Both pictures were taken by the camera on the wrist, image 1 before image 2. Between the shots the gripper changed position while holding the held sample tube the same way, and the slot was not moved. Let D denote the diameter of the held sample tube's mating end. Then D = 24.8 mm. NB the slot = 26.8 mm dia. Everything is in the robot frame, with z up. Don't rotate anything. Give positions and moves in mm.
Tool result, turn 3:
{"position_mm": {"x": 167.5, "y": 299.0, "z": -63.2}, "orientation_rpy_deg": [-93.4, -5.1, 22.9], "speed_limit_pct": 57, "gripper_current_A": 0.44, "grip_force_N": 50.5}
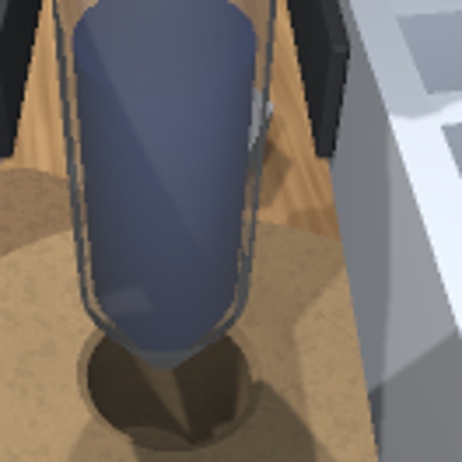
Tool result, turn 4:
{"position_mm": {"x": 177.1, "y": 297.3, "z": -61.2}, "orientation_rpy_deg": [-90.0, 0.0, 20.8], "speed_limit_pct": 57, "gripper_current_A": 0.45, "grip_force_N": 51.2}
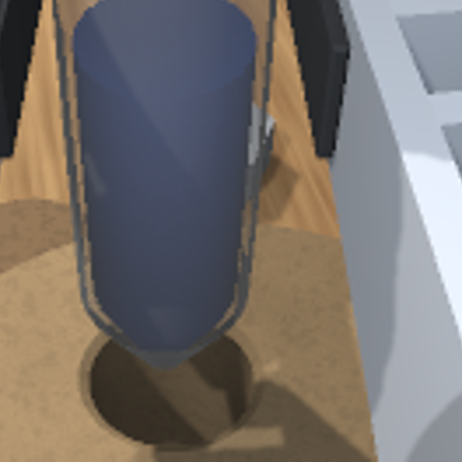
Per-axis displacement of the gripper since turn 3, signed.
{"x": 9.6, "y": -1.7, "z": 2.0}

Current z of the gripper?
-61.2 mm

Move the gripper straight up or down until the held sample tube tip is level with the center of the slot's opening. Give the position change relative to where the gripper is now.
{"x": 0.0, "y": 0.0, "z": -1.7}
